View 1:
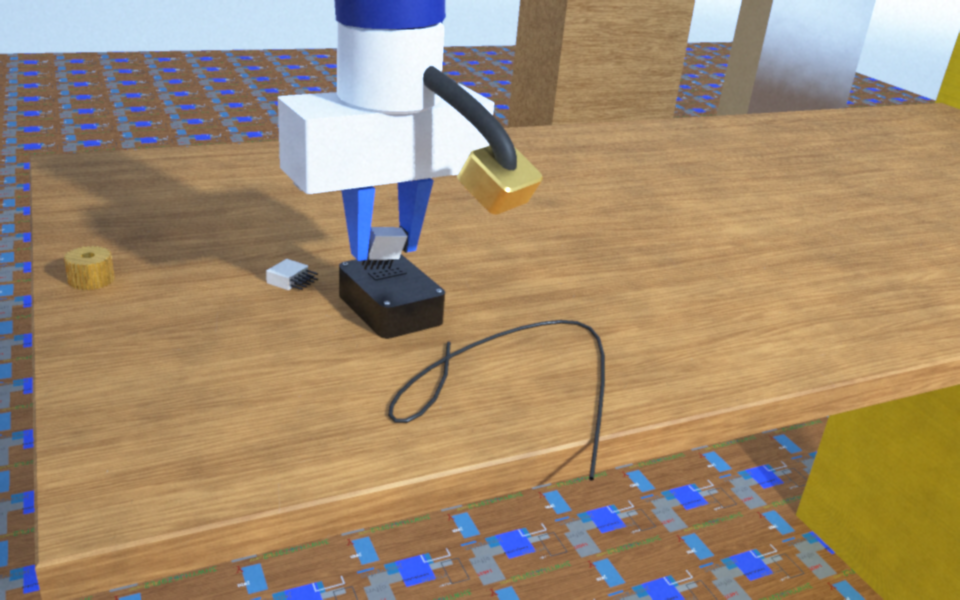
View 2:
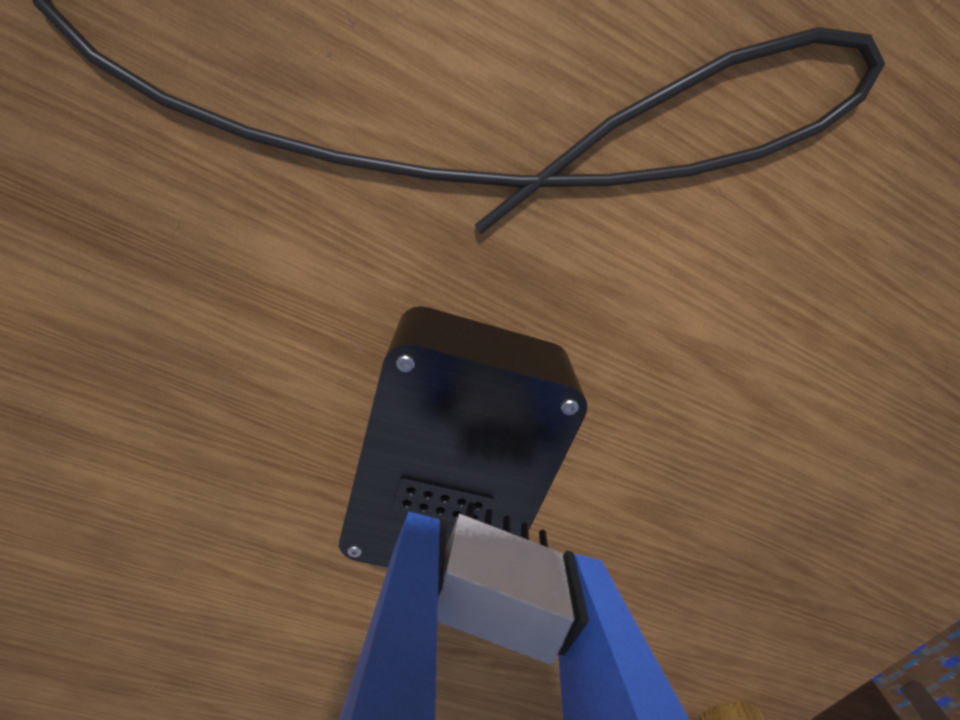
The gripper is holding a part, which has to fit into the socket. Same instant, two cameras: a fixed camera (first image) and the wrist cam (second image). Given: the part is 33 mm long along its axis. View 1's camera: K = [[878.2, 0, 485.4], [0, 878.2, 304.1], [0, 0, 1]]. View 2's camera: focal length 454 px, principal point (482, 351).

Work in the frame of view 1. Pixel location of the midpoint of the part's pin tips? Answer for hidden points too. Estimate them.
(375, 266)
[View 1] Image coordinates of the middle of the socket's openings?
(387, 272)
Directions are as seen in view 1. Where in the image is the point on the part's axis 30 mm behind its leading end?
(387, 234)
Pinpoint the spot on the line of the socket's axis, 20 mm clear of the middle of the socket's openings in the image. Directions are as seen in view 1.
(388, 249)
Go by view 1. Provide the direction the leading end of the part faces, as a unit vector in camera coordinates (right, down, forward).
[-0.35, 0.75, 0.55]
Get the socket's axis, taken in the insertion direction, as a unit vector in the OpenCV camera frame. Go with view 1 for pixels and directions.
[-0.08, 0.87, 0.48]
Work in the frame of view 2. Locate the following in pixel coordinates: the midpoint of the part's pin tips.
(503, 527)
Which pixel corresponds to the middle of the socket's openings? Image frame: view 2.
(442, 504)
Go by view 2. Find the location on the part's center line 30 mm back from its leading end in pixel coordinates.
(500, 607)
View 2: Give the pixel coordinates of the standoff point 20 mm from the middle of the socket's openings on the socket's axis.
(437, 563)
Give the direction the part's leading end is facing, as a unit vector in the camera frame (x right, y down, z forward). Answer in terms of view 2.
[0.06, -0.16, 0.98]
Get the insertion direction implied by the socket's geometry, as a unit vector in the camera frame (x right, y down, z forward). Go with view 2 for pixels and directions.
[-0.02, -0.44, 0.90]
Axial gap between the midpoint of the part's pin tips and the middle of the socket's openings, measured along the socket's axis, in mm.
12.1 mm
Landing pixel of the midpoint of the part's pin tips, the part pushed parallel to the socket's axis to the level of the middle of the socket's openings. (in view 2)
(501, 494)
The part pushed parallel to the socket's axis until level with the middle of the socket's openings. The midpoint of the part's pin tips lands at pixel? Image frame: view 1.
(375, 280)
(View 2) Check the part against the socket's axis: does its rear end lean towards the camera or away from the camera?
Towards
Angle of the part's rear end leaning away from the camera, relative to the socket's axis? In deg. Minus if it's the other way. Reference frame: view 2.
-17
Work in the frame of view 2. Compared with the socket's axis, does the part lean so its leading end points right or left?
Right
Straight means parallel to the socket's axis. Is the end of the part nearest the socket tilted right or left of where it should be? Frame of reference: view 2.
right
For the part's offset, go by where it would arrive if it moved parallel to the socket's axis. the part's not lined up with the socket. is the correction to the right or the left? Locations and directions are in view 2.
to the left
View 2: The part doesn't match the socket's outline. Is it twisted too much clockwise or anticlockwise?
clockwise
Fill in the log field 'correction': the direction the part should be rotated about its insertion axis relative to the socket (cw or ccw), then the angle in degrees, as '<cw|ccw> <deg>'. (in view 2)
ccw 3
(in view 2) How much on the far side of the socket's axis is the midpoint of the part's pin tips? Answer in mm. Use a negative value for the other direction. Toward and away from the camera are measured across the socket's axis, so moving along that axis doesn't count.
-4.1
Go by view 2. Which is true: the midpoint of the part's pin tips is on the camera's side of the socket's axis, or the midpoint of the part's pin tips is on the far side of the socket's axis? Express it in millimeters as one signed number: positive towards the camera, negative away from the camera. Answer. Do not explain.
4.1
